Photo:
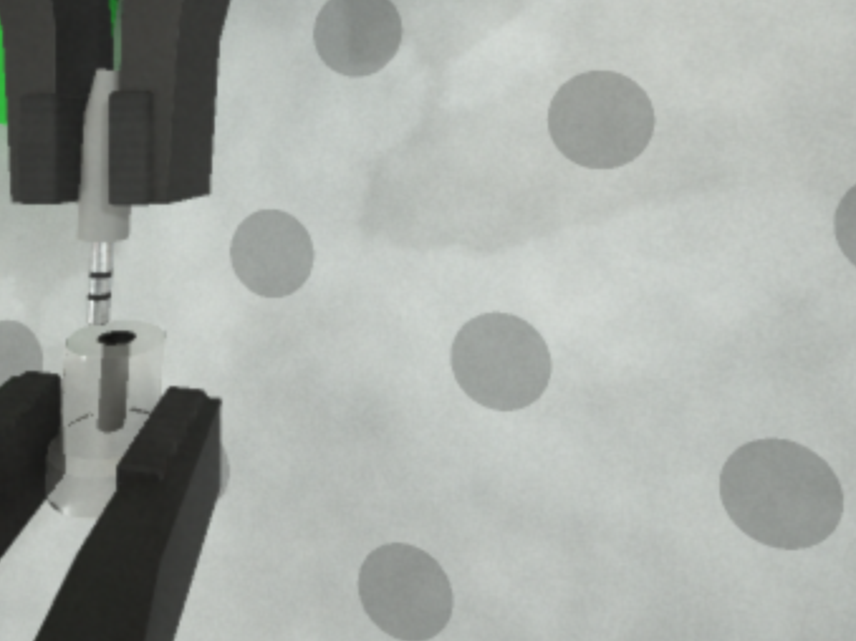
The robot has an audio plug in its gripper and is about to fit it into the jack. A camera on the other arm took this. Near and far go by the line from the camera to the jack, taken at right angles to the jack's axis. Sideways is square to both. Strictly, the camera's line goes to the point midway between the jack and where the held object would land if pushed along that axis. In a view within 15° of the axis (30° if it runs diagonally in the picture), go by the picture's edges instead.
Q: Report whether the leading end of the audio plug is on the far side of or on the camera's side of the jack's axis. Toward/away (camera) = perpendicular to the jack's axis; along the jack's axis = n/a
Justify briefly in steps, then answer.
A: Leading end at [97, 323], jack at [117, 337]
Gap along the axis ≈ 1.7 mm
Pushed straight in, it lands at [97, 333]
Its miss has a component of 5.7 px away from the camera
Scale that way ≈ 2.45 px/mm
Offset = 5.7 / 2.45 = 2.3 mm
So: far side
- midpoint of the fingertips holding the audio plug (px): [116, 198]
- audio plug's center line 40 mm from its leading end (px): [113, 76]
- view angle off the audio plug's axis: 70 deg
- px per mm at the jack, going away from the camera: 2.5
